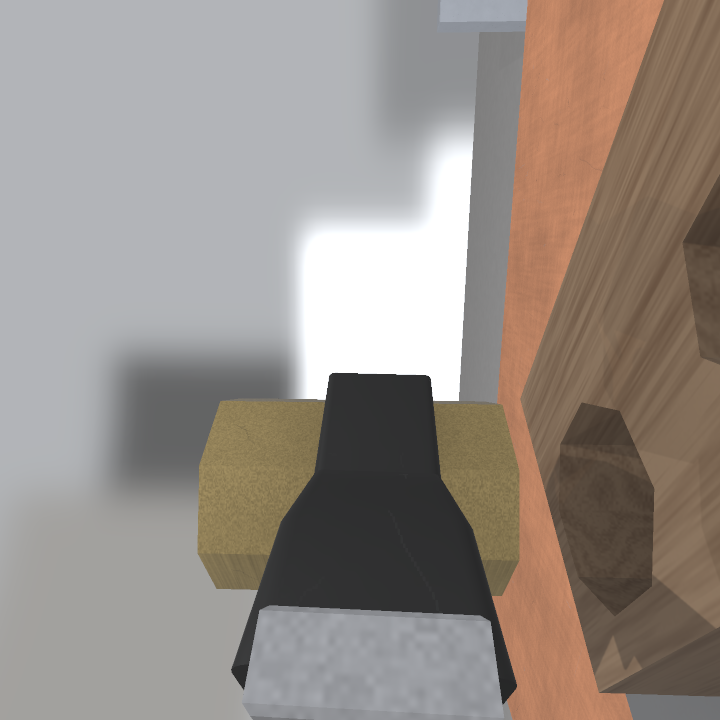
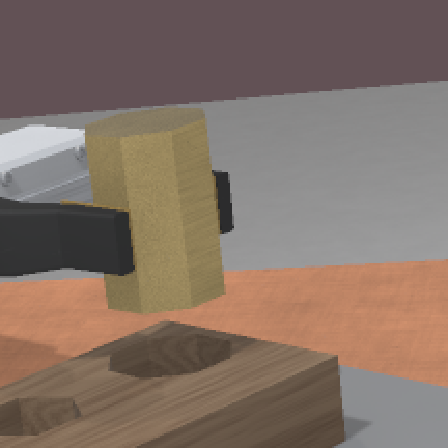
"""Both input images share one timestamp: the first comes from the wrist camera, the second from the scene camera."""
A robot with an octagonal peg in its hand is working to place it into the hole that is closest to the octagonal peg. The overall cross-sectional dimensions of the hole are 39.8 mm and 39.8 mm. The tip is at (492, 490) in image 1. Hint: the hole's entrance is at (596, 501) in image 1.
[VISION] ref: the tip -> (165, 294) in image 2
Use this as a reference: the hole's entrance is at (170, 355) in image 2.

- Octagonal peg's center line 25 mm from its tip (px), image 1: (374, 488)
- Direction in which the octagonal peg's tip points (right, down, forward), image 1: [1.00, 0.01, -0.03]
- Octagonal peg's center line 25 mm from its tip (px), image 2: (156, 218)
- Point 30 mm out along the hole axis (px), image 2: (159, 267)
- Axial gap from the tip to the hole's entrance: 0.0214 m
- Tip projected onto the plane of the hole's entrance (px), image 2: (173, 356)
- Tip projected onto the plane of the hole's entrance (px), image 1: (594, 492)
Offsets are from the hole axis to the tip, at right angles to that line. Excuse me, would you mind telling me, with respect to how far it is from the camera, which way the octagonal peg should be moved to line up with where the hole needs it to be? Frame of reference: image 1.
Nearer the camera
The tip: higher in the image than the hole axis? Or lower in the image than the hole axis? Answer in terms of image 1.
Higher
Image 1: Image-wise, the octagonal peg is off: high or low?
High
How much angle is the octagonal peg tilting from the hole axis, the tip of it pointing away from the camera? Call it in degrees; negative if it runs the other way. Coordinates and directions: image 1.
0
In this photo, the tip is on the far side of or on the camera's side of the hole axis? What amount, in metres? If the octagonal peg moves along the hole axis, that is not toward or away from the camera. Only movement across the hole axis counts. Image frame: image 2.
0.0015 m to the camera's side
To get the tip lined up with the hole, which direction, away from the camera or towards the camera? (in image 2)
Away
